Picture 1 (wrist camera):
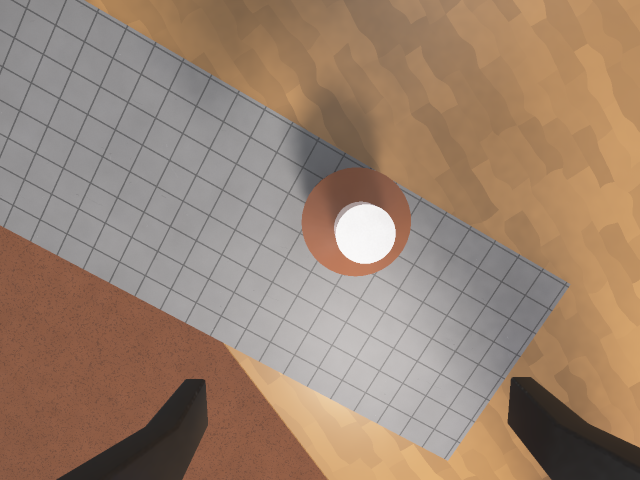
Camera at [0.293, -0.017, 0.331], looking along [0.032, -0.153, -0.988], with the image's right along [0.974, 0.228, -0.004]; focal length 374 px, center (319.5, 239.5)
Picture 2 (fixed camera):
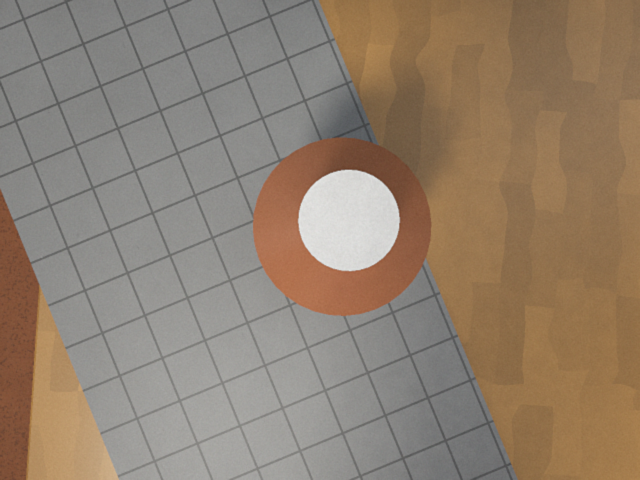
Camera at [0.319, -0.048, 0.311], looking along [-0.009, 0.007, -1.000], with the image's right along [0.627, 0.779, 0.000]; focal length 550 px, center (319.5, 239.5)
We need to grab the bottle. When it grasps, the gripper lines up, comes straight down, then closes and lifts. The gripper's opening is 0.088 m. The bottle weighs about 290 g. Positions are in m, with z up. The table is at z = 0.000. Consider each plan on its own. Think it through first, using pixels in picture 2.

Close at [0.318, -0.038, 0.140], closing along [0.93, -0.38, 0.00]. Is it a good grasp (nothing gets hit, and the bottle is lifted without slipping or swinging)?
Open fingertips: [302, 89] and [383, 361]
Their height above the table: 0.140 m
Way in: clear.
The fingers overlap it by 0.018 m from their tips.
Width at the pads: 0.027 m
Once gripped, the pads press on it head-on.
Weight: about 290 g
Center of mass: [337, 230], 0.002 m horizontally from the middle of where it's gripped
The pads can hold that.
Answer: Yes

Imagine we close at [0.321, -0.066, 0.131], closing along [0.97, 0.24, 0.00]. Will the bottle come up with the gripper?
Open fingertips: [172, 206] and [387, 371]
Their height above the table: 0.131 m
Way in: clear.
Between the pads: nothing. They close 0.007 m to the side of it.
Answer: No.

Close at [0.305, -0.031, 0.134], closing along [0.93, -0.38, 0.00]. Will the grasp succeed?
Open fingertips: [293, 50] and [372, 312]
Their height above the table: 0.134 m
Way in: clear.
The fingers overlap it by 0.024 m from their tips.
Width at the pads: 0.029 m
Once gripped, the pads press on it head-on.
Weight: about 290 g
Center of mass: [337, 230], 0.001 m horizontally from the middle of where it's gripped
The pads can hold that.
Answer: Yes

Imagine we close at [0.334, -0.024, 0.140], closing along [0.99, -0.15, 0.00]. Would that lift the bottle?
Open fingertips: [338, 114] and [480, 360]
Their height above the table: 0.140 m
Way in: clear.
The fingers overlap it by 0.018 m from their tips.
They only catch its edge, so the first finger pushes it aside.
Answer: No.
